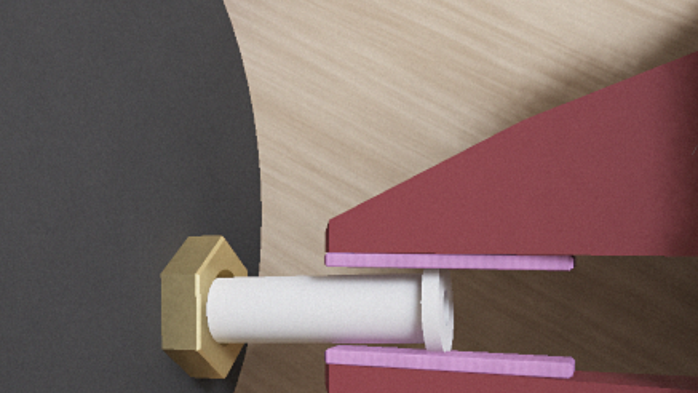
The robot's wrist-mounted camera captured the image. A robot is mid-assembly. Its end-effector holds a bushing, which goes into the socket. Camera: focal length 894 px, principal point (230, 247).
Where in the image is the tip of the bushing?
(219, 310)

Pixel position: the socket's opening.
(225, 307)

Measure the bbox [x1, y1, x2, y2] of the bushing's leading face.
[206, 278, 232, 342]

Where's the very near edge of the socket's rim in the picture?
(209, 307)

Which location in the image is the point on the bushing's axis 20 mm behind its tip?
(361, 308)

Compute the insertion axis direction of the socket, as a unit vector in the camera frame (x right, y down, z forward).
[-0.92, 0.01, 0.40]

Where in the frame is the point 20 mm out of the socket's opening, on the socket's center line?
(364, 309)

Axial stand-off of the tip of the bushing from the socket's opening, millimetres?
0.3 mm

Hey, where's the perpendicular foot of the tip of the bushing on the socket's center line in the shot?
(227, 307)

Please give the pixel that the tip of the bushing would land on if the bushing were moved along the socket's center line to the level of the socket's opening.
(218, 310)

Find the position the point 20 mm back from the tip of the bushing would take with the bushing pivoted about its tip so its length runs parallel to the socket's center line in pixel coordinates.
(361, 312)

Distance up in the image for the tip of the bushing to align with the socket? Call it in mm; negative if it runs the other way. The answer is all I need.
+0.4

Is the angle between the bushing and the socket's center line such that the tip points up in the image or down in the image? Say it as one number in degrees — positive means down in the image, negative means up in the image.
+2

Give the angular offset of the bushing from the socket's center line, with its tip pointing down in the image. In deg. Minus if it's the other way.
+2

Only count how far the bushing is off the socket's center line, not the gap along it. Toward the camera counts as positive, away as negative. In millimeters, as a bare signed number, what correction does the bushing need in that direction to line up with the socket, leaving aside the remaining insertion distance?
-2.6

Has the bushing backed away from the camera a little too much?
No
